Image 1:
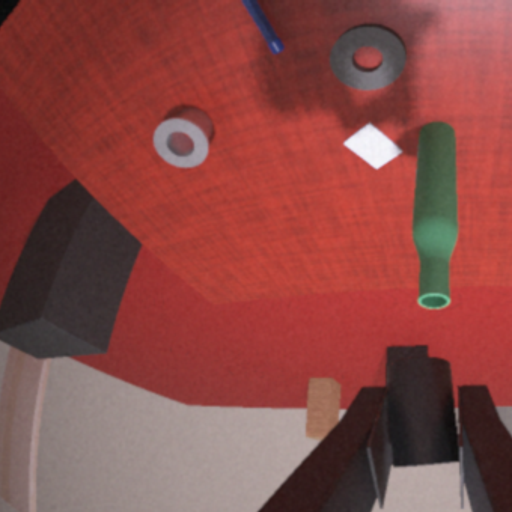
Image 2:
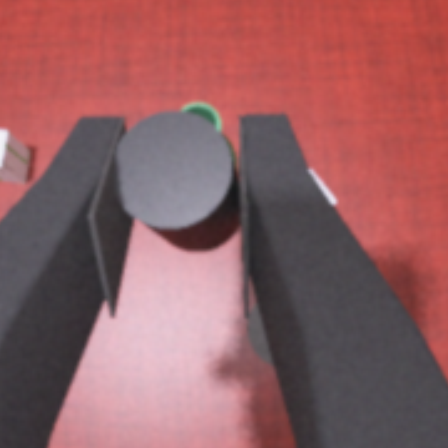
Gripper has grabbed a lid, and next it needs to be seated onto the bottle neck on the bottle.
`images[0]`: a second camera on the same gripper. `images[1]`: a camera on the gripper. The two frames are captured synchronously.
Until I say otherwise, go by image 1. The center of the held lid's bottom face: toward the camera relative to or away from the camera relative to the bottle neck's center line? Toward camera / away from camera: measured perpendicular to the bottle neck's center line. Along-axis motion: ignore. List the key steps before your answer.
Image 1: leading end at [418, 366], bottle neck at [434, 301]
Image 2: leading end at [198, 206], bottle neck at [197, 124]
Let g be the gap along the axis, d the offset away from image 1's camera, and s the offset to the right in image 1
s ≈ -5.6 mm
In image 1 it looks 20.9 mm out along the axis: 0.88 g + 0.47 d + 0.01 s = 20.9
In image 2 it looks -17.8 mm out along the axis: 0.33 g + 0.91 d + 0.26 s = -17.8
Solving: g = 41.4 mm, d = -33.0 mm
=> Toward
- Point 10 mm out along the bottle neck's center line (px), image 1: [433, 321]
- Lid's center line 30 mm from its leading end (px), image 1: [426, 459]
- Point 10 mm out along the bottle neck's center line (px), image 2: [195, 113]
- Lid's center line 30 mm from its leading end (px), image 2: [172, 170]
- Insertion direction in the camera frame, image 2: [-0.01, 0.40, 0.91]
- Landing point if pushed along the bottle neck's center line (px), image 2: [207, 233]
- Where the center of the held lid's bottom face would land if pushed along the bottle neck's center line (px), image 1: [421, 260]

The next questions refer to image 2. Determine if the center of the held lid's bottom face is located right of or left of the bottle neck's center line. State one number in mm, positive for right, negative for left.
3.9

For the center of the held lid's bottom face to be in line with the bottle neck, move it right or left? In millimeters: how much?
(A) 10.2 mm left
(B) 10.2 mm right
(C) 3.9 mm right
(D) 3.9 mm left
D
